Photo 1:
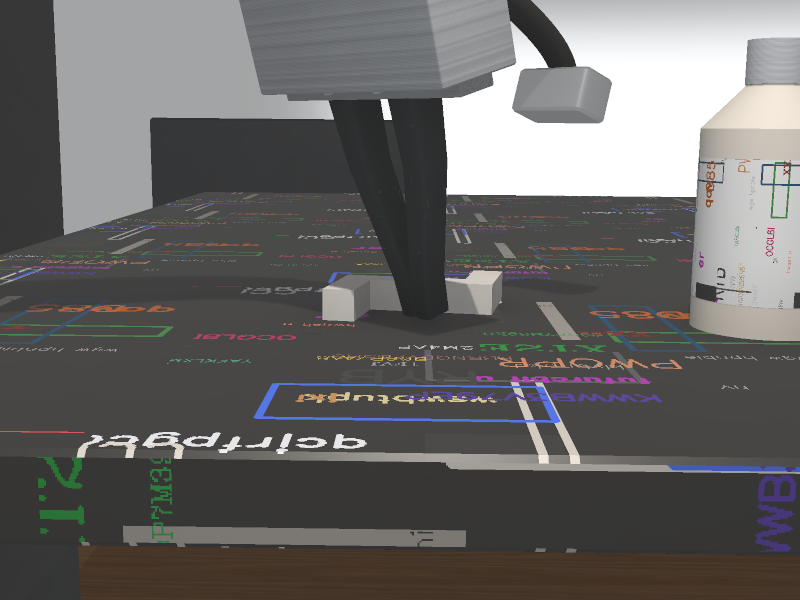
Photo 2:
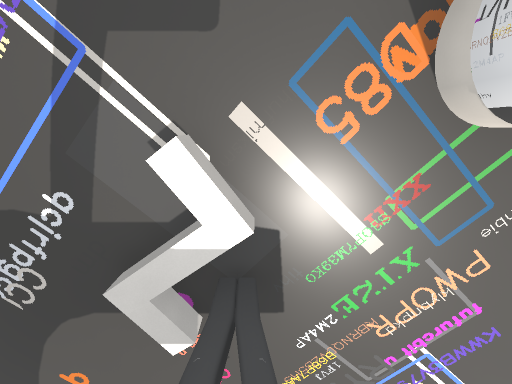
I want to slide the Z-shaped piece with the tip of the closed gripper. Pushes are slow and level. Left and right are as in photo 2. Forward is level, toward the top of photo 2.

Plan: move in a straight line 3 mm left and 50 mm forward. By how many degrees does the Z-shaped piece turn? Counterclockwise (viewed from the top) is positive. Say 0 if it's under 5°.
23

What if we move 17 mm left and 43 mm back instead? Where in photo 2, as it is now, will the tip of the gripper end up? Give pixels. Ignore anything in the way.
(212, 344)

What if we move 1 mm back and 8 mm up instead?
(236, 299)
